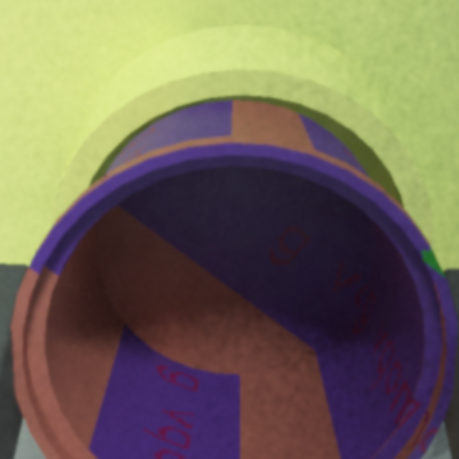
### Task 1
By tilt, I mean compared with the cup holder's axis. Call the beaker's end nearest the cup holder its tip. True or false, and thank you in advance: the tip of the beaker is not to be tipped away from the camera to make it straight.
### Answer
True
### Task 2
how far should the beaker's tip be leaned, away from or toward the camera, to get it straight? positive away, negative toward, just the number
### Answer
-9°
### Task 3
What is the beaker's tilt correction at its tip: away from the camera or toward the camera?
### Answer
The tip needs 9° toward the camera.
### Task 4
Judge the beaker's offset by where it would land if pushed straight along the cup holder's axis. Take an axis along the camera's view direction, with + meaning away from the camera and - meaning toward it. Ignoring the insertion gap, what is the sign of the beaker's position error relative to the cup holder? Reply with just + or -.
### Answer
-
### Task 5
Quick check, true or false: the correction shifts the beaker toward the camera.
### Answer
False
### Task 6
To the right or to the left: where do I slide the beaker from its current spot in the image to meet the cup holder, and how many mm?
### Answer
To the right, 0.7 mm
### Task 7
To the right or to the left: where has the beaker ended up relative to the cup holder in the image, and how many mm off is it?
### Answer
To the left, 0.7 mm
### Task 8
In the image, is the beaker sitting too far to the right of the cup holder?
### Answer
No
